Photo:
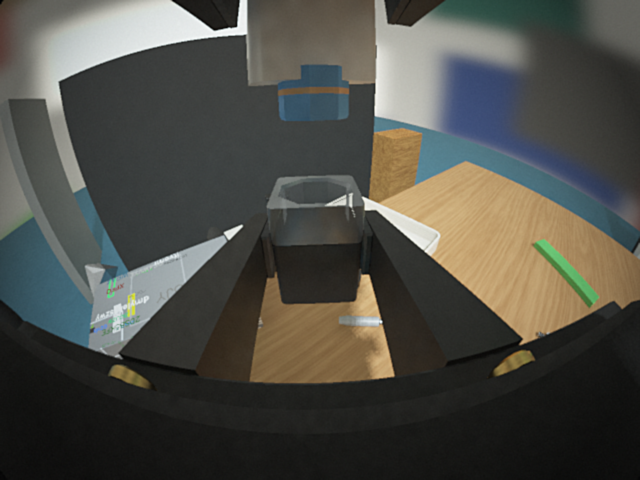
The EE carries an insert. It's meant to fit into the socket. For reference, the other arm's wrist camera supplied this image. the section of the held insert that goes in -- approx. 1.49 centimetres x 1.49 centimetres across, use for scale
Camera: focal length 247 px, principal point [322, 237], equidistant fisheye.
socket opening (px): [315, 189]
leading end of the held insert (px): [313, 118]
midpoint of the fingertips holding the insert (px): [312, 4]
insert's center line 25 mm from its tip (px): [311, 17]
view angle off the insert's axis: 85.7°
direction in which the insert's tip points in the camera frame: [0.01, 0.85, 0.53]
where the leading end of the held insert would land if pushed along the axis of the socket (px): [315, 191]
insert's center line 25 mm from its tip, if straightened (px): [311, 17]
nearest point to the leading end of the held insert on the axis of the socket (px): [313, 117]
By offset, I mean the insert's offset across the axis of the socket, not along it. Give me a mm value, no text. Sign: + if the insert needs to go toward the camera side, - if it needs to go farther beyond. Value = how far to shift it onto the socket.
-2
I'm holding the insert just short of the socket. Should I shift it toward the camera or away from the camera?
I should shift it away from the camera.
